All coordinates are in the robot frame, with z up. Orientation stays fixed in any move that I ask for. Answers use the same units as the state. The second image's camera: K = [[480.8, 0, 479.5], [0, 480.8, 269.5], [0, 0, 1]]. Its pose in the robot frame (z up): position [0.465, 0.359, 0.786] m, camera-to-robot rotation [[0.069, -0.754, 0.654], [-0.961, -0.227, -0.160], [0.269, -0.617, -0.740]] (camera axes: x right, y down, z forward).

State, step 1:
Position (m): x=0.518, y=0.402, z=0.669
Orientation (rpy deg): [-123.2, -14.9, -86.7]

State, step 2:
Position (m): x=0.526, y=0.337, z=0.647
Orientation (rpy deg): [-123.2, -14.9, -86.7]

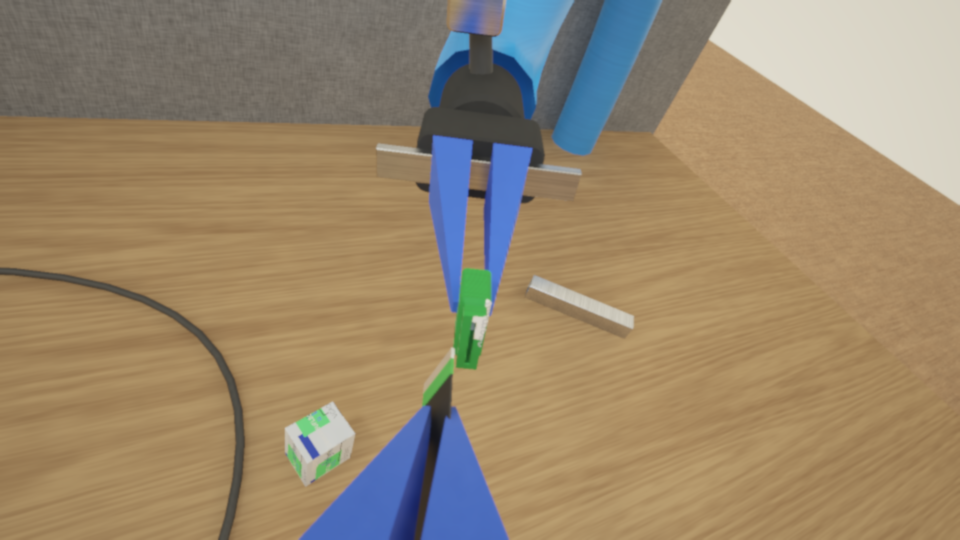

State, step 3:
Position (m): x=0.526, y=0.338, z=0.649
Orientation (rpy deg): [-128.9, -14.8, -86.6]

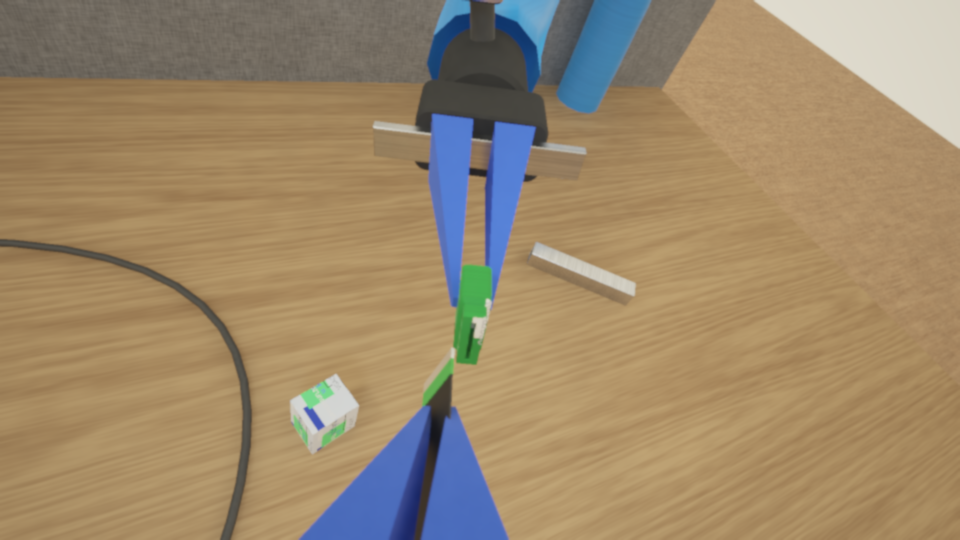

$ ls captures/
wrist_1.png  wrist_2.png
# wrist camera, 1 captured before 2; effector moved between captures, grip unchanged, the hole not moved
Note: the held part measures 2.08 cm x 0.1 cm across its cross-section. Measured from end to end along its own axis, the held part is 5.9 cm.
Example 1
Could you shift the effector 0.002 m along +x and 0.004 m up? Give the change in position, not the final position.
x=0.002, y=0.000, z=0.004
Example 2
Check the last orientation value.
[-128.9, -14.8, -86.6]
